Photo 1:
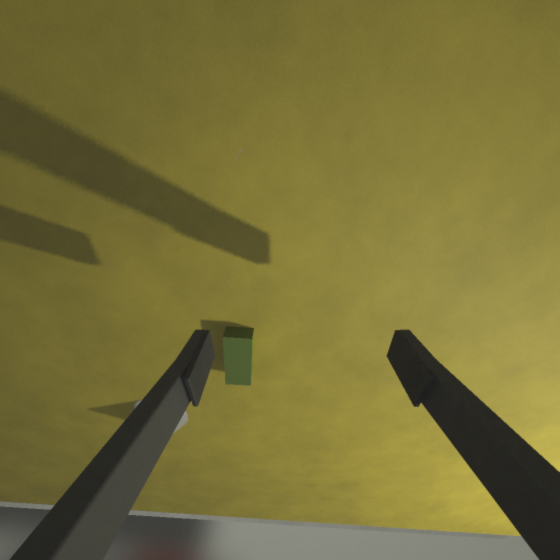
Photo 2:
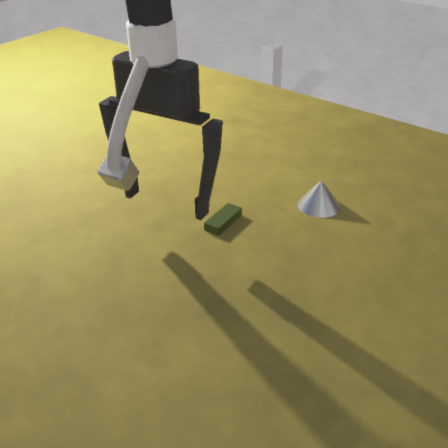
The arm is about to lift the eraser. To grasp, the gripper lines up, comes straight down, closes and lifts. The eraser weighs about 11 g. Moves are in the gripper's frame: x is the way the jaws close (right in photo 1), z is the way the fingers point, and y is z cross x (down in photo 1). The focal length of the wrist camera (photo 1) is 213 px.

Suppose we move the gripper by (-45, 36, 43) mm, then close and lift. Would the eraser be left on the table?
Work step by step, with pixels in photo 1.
Open fingertips: (177, 336) and (295, 335)
Their height above the table: 5 mm
Way in: clear.
The fingers overlap it by 7 mm from their tips.
Width at the pads: 22 mm
Once gripped, the pads press on it head-on.
Weight: about 11 g
Center of mass: (239, 357), 22 mm horizontally from the middle of where it's gripped
The pads can hold that.
Answer: No
